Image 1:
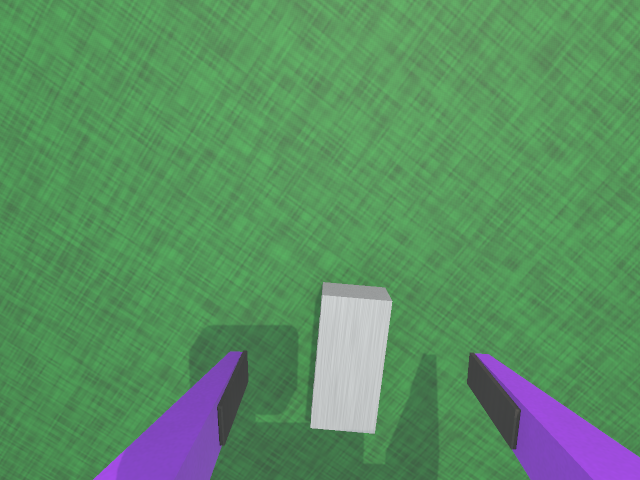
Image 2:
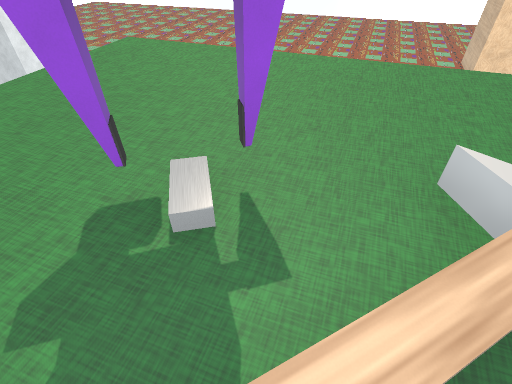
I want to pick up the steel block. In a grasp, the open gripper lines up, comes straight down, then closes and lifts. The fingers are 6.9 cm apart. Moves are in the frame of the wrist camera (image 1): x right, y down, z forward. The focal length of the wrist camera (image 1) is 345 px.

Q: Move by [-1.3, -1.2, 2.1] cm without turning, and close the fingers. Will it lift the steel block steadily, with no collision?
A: Yes.
